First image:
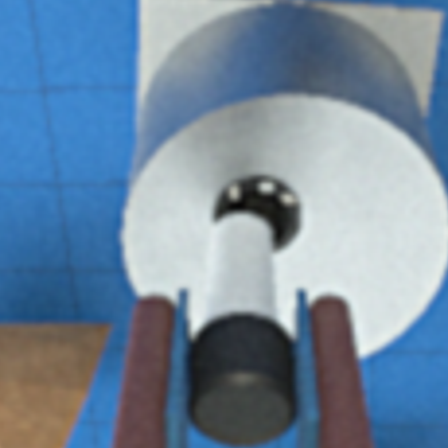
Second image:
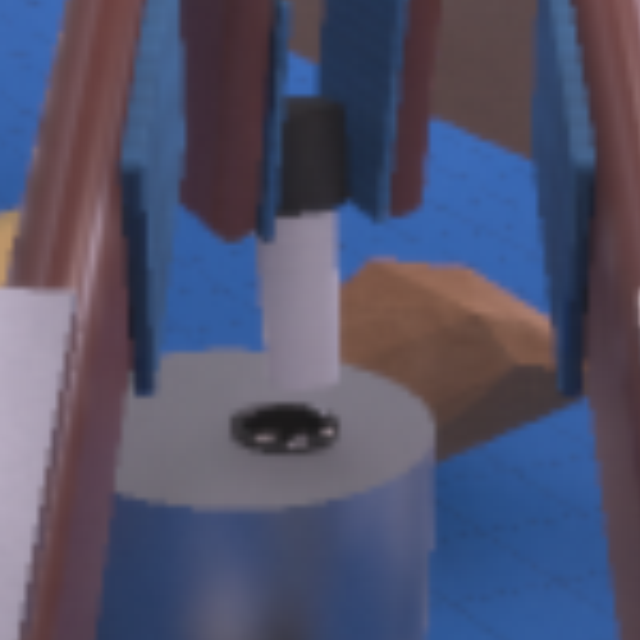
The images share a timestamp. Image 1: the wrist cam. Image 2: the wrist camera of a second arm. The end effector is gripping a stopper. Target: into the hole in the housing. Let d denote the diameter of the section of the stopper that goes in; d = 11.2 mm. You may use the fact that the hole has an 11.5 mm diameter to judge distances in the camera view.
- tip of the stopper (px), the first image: (240, 237)
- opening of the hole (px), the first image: (257, 218)
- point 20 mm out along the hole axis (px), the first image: (259, 285)
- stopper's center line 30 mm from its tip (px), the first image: (242, 371)
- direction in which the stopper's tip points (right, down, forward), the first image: [0.00, -0.64, 0.77]
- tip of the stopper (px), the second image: (303, 379)
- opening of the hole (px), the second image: (284, 423)
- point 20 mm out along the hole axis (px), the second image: (286, 288)
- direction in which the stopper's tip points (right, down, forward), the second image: [0.06, 1.00, 0.02]
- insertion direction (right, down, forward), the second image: [-0.02, 0.99, 0.15]
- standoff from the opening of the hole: 6 mm
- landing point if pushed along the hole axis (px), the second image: (303, 420)
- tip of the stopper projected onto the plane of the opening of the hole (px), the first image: (240, 218)
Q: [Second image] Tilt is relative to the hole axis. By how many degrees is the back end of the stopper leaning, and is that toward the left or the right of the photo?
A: 4°, toward the left.
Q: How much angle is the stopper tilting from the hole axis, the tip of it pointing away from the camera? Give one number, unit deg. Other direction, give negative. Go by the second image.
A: -7
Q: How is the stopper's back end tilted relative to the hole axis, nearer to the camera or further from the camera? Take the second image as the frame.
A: further
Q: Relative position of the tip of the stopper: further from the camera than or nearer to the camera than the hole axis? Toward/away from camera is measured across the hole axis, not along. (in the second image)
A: further
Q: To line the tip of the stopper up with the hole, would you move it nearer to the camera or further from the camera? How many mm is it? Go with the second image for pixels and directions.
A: nearer, 1 mm
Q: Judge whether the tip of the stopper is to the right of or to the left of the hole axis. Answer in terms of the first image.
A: left
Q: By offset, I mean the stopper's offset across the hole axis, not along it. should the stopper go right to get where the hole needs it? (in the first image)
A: yes
